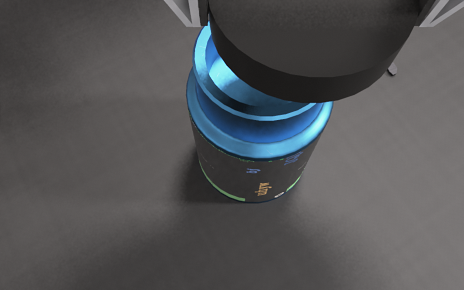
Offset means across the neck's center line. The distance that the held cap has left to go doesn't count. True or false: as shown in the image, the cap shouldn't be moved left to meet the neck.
False

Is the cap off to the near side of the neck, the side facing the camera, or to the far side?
near

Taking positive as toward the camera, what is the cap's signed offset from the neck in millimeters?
+3 mm
